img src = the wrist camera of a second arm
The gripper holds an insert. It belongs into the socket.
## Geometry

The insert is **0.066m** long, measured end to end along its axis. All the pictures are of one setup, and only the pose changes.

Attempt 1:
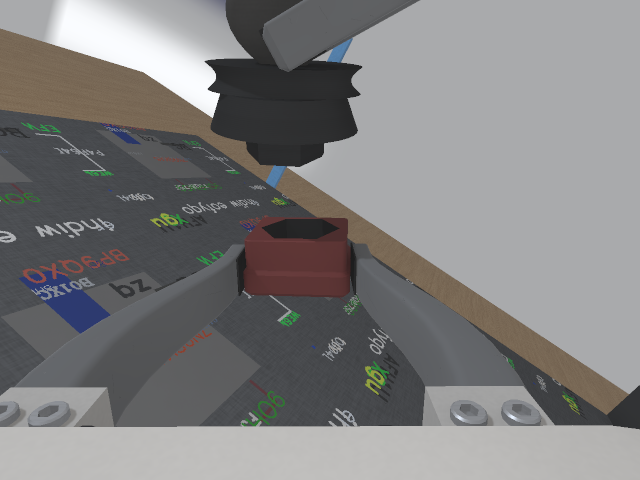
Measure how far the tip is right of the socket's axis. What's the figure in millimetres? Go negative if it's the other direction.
-5.3

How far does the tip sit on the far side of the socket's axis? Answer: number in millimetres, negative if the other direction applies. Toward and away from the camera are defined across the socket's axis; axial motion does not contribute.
0.8

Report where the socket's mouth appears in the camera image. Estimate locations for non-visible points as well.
(300, 228)

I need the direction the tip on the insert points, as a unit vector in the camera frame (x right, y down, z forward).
[-0.03, 0.86, 0.51]

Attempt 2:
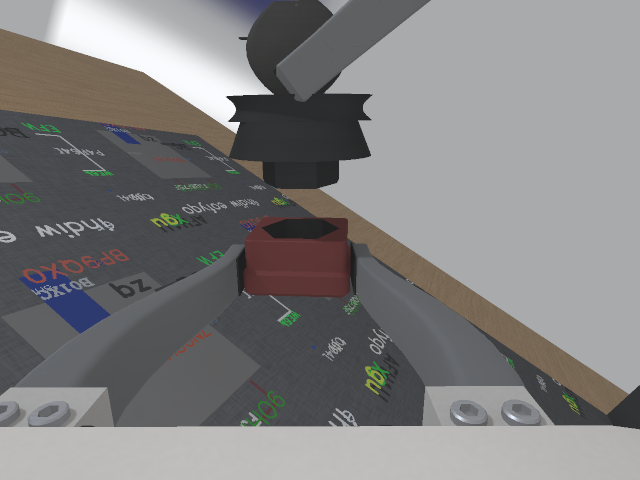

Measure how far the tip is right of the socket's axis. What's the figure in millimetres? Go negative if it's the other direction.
0.8

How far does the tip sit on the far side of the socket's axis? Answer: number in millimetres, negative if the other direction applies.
0.1

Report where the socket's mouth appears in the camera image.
(300, 228)

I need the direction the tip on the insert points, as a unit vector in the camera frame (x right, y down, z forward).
[0.01, 0.95, 0.31]

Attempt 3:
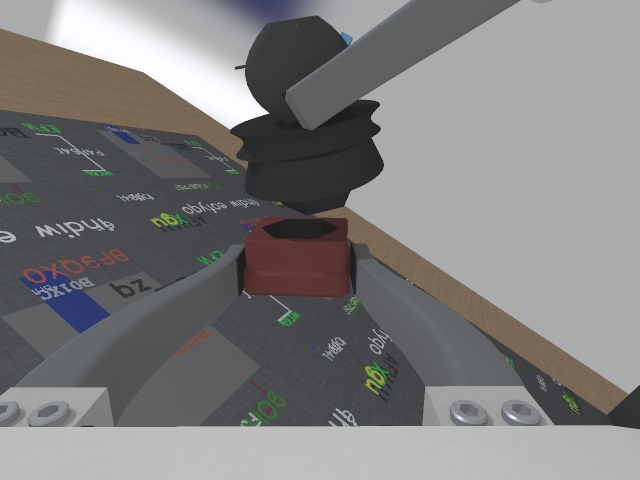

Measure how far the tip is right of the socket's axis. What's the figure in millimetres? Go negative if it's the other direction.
7.8

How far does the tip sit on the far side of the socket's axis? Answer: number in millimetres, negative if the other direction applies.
0.4

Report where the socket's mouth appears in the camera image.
(300, 228)

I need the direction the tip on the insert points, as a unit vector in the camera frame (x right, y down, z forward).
[0.12, 0.82, 0.56]

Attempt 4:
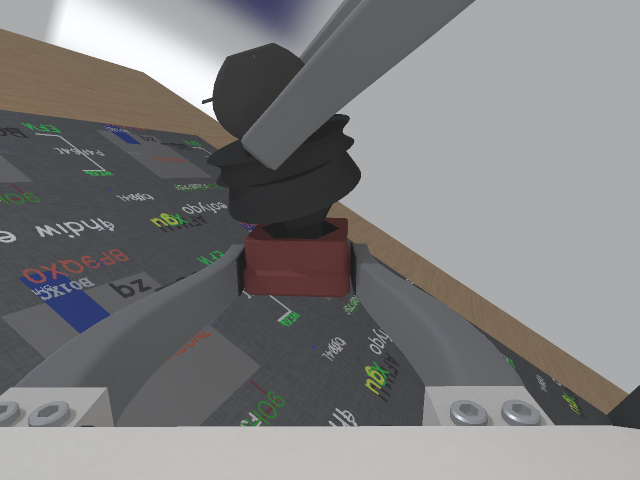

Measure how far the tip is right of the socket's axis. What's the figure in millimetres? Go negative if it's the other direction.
0.7

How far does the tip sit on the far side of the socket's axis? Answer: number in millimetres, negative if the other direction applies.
3.7

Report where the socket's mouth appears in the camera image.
(300, 228)

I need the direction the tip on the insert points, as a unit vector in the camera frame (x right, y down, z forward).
[0.23, 0.78, 0.58]

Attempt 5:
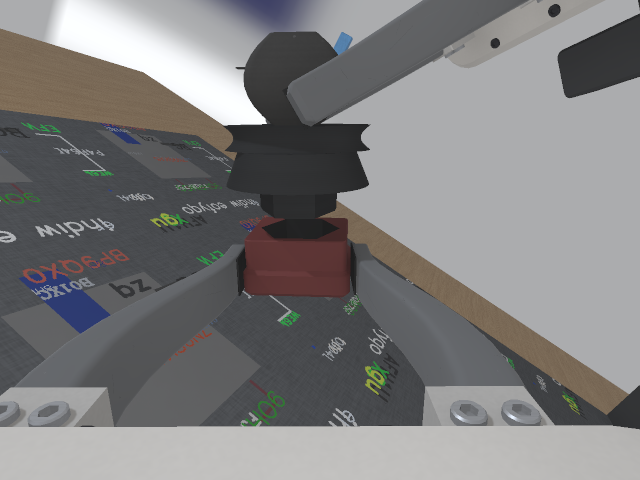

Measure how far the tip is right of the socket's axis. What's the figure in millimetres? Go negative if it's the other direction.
-0.5

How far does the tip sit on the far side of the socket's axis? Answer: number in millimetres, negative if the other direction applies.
-3.9

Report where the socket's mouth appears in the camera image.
(300, 228)

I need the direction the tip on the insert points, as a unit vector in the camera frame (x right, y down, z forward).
[0.01, 0.95, 0.32]

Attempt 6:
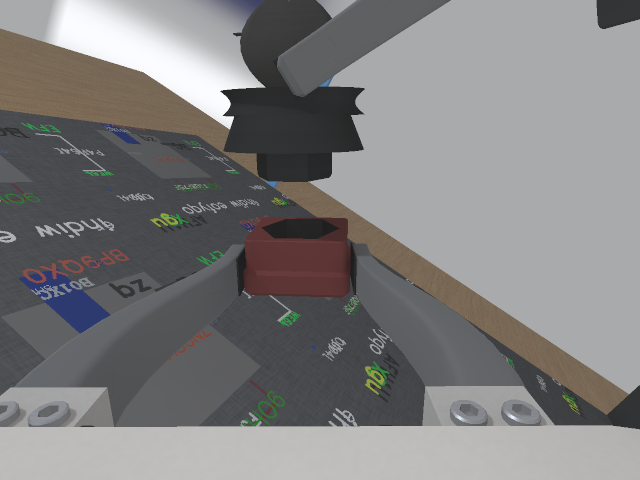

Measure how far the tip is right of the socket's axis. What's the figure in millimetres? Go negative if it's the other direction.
-1.9

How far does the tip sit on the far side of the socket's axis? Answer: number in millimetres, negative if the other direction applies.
1.9

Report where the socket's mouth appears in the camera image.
(300, 228)

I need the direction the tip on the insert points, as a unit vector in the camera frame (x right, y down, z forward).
[0.01, 0.96, 0.29]
